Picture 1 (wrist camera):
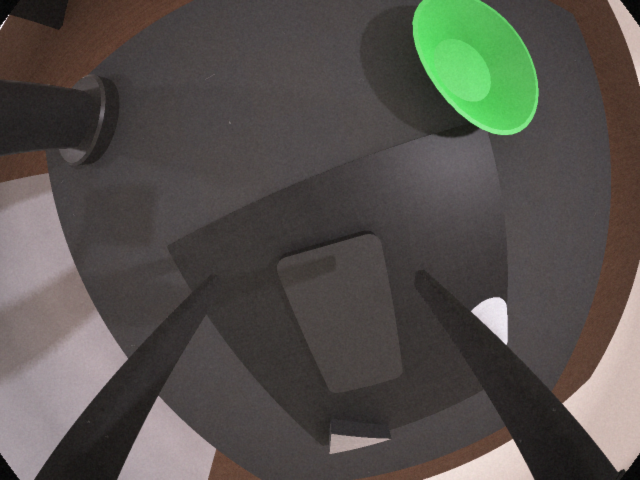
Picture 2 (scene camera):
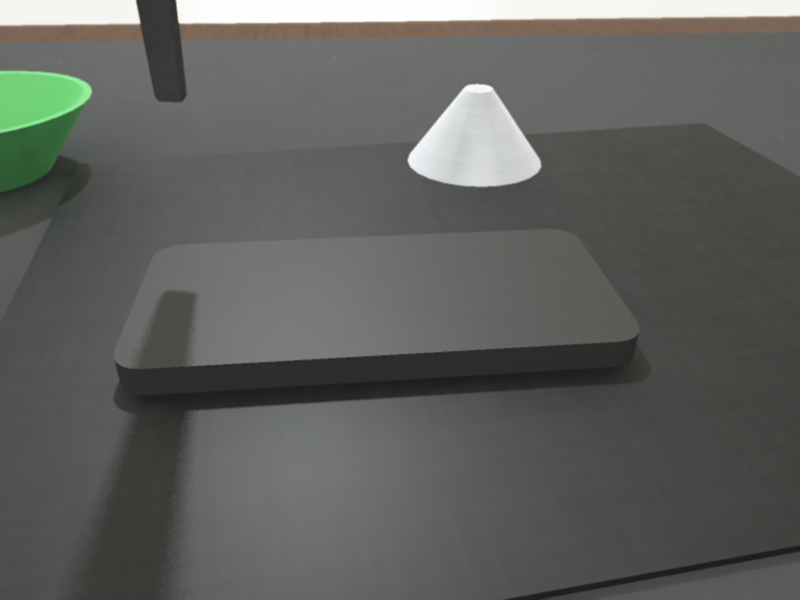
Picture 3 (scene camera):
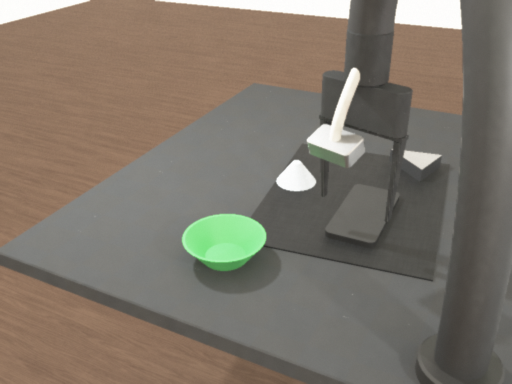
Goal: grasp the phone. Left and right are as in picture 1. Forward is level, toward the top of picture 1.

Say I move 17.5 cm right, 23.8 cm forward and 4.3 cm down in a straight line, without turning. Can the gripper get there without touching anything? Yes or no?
No
